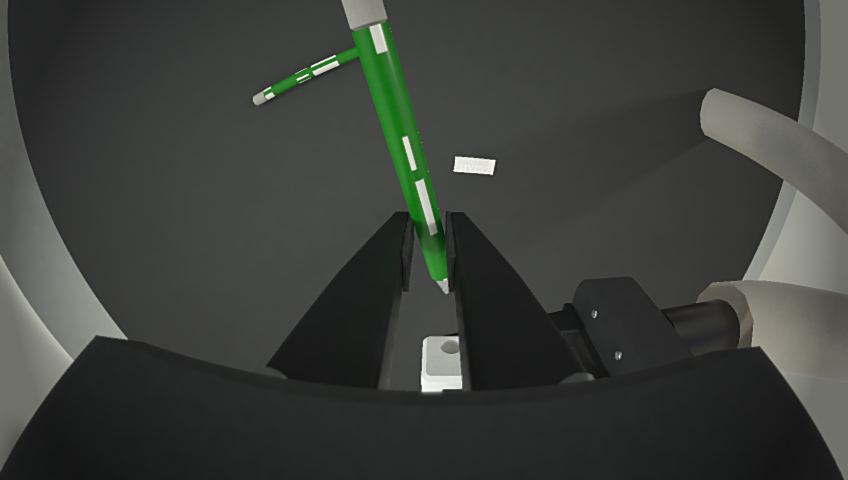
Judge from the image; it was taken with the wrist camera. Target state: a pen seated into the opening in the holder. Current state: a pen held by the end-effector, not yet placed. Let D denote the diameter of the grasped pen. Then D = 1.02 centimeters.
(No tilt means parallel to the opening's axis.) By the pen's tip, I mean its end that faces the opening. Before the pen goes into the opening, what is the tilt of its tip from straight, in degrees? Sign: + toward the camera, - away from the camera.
-17°

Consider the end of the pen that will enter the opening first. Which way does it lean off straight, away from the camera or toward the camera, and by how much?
Away from the camera, 17°

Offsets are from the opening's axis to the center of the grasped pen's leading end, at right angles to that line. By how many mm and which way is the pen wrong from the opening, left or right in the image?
2.9 mm left

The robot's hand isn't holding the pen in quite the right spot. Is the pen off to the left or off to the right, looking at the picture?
It's off to the left.

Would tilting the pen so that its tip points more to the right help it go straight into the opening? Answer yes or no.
no

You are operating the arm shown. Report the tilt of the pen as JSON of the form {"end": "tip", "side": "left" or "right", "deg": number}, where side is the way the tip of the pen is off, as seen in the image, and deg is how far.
{"end": "tip", "side": "right", "deg": 11}

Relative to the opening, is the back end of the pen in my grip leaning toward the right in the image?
No

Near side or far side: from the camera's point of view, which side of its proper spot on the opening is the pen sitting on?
Far side
